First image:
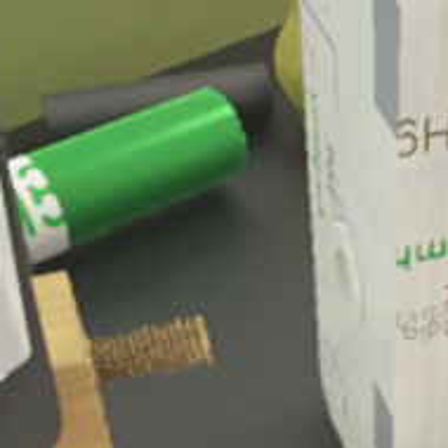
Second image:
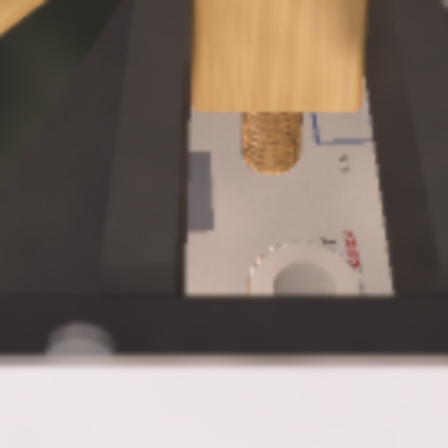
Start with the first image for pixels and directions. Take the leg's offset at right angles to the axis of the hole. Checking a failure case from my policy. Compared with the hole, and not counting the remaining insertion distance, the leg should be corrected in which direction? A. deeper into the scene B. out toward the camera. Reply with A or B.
A
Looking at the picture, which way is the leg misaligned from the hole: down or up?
Down
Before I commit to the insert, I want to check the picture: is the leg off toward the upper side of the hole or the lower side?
It's off toward the lower side in the picture.
